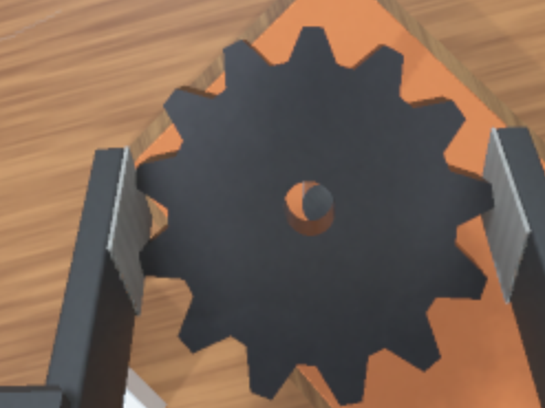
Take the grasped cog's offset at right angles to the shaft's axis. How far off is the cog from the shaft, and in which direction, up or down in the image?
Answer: 3.8 mm up
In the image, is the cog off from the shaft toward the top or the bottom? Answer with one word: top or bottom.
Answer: top
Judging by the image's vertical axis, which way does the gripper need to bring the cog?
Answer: Down
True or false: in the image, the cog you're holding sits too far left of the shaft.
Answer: True
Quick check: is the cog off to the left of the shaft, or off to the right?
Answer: It's off to the left.
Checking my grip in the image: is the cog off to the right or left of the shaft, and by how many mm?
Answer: Left, 2.4 mm
